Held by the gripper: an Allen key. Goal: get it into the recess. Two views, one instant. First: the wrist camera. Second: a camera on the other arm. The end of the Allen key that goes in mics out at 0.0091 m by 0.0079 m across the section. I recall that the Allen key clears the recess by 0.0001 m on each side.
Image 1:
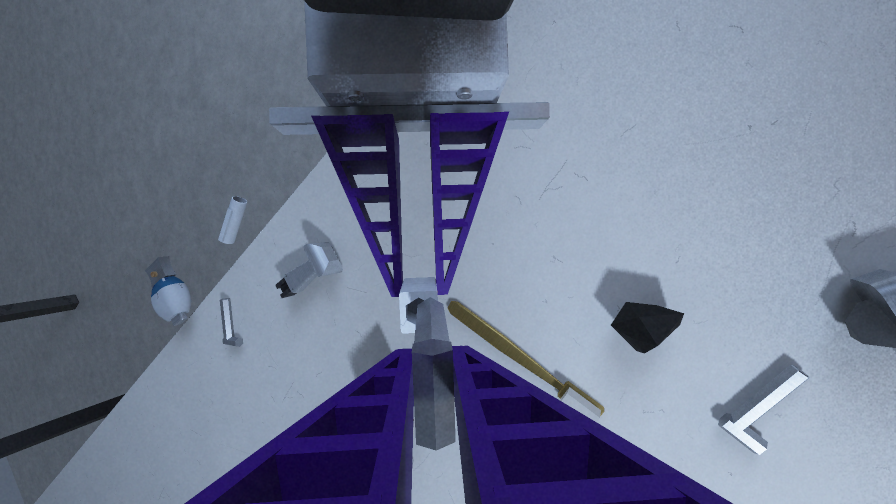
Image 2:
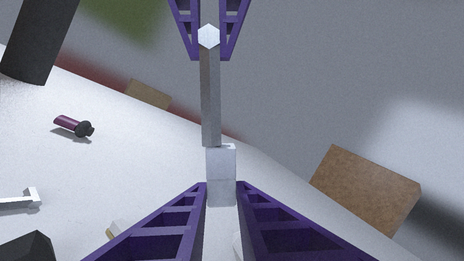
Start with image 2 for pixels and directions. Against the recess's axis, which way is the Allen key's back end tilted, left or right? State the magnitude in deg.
0°
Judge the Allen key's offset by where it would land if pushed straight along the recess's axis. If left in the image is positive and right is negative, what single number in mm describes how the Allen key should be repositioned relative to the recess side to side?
-4 mm
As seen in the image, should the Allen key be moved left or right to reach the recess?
Right
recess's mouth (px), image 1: (419, 312)
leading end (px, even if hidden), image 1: (430, 311)
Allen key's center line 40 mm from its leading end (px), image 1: (432, 365)
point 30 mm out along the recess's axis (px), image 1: (416, 348)
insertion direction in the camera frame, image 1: [-0.06, -0.13, 0.99]
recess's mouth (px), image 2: (220, 146)
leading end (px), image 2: (212, 146)
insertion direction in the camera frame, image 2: [0.01, 0.99, 0.11]
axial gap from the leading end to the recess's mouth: 0 mm
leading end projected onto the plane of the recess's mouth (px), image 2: (212, 146)
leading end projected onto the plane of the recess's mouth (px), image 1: (430, 310)
